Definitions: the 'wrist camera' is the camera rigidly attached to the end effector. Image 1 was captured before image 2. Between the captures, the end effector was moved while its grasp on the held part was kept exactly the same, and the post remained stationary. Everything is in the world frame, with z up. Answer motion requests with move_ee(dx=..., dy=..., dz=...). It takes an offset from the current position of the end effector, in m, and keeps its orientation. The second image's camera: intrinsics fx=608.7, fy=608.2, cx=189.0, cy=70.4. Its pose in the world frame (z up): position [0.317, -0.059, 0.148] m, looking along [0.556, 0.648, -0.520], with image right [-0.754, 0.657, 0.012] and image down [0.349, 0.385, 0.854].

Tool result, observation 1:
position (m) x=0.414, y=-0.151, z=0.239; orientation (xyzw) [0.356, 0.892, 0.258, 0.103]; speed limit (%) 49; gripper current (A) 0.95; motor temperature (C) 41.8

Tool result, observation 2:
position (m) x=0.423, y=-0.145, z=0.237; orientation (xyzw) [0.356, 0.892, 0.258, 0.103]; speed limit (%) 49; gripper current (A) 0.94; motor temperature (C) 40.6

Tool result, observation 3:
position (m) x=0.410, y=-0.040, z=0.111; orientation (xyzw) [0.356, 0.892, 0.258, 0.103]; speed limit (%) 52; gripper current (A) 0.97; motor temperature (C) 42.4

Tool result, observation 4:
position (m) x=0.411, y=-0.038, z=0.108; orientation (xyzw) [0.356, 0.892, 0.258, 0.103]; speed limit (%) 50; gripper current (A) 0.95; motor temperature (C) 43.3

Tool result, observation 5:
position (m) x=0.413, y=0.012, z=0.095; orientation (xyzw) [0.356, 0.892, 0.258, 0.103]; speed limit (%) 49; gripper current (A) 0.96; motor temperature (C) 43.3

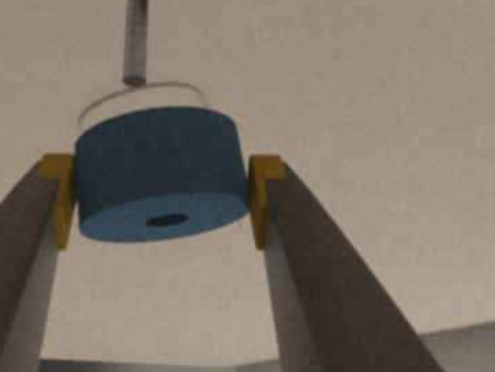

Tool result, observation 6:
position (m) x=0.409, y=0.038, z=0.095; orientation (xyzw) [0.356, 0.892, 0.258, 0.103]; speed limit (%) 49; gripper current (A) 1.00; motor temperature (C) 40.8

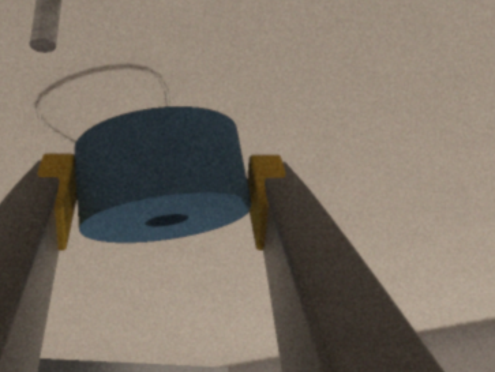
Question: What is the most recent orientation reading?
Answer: [0.356, 0.892, 0.258, 0.103]
